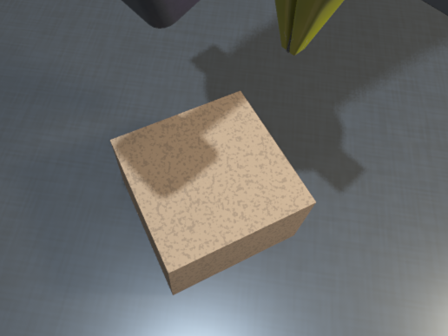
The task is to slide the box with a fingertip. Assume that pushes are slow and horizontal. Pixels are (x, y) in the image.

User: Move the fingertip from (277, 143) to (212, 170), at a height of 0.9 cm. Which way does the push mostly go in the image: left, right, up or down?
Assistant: left

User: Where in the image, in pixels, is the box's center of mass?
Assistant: (207, 190)

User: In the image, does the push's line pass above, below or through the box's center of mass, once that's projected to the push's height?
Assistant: Above it

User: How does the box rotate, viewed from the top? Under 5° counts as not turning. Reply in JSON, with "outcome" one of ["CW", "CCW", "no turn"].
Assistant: {"outcome": "CCW"}
